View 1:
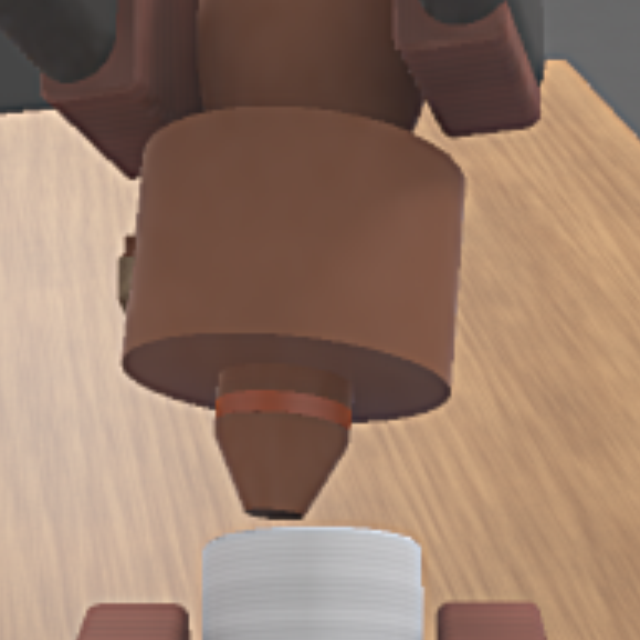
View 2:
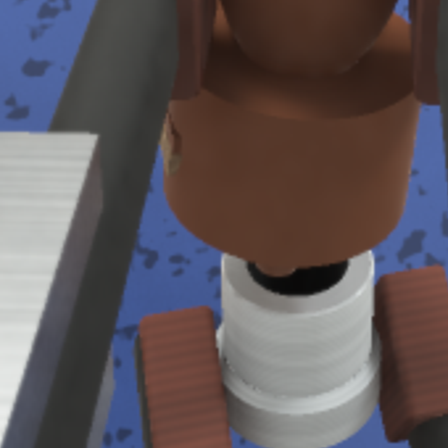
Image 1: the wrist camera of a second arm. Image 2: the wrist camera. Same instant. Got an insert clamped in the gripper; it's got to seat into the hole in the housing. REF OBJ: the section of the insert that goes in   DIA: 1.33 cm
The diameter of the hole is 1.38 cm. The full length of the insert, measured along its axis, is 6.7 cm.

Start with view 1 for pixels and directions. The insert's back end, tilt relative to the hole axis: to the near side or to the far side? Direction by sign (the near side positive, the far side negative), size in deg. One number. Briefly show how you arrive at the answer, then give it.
Tip at (274, 514)
50 mm back along its center line: (317, 35)
If it were straight, that would be at (276, 40)
The difference has a component of 7.5 px to the near side
At about 4.81 px/mm, that's 7.5 / 4.81 = 1.6 mm
Its back end leans asin(1.6 / 50) = 2° that way, so its tip points to the far side
=> 2
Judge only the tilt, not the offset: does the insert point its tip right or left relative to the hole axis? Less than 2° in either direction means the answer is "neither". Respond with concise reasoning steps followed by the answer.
Tip at (274, 514)
50 mm back along its center line: (317, 35)
If it were straight, that would be at (276, 40)
The difference has a component of 41.2 px right
At about 9.69 px/mm, that's 41.2 / 9.69 = 4.3 mm
Its back end leans asin(4.3 / 50) = 5° that way, so its tip points left
=> Left
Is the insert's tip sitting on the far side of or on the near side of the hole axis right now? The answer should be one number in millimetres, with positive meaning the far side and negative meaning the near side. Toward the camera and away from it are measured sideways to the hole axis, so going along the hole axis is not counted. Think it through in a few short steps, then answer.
View 1: tip at (274, 514), hole at (312, 547)
View 2: tip at (276, 261), hole at (297, 260)
Let g be the gap along the axis, d the offset away from view 1's camera, and s the offset to the right in view 1
s ≈ -3.7 mm
In view 1 it looks 3.1 mm out along the axis: 0.98 g - 0.19 d = 3.1
In view 2 it looks -0.2 mm out along the axis: 0.76 g + 0.62 d + 0.17 s = -0.2
Solving: g = 2.7 mm, d = -2.6 mm
=> -2.6
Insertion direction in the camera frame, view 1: [0.01, 0.98, -0.20]
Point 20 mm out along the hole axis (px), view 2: (298, 141)
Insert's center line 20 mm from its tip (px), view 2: (290, 140)
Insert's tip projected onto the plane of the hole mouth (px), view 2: (276, 277)
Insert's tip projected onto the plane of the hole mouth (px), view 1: (274, 542)
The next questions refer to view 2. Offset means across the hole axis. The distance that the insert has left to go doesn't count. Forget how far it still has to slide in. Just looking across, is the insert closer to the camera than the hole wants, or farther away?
closer
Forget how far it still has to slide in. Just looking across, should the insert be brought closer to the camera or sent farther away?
farther away
